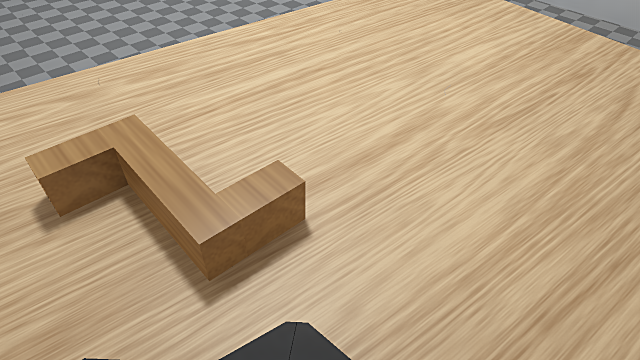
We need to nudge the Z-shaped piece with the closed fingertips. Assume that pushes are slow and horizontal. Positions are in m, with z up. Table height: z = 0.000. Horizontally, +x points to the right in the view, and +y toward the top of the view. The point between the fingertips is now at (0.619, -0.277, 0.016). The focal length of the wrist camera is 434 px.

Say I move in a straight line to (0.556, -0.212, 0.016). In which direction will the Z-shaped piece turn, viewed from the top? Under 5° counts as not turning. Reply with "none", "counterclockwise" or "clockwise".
none

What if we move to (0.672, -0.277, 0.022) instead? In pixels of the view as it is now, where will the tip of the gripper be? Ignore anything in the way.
(431, 319)

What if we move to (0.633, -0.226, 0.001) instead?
(328, 247)
